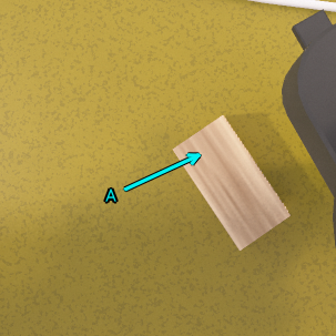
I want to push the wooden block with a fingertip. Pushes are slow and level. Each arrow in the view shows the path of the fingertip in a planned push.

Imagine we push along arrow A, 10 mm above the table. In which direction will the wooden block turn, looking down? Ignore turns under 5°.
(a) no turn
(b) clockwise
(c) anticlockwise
b
